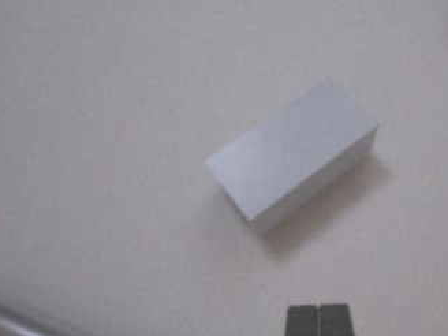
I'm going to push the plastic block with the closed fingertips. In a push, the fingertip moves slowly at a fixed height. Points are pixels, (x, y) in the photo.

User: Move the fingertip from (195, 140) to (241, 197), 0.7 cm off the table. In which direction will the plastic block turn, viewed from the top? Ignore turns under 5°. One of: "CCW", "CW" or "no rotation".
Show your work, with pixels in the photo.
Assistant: In the photo, it goes mostly down.
The center of mass is at (294, 156). Projected to the push's height, it's at (295, 163).
The push's line passes left of the center of mass.
Pushing down, left of the center of mass, turns it counterclockwise.
Answer: CCW
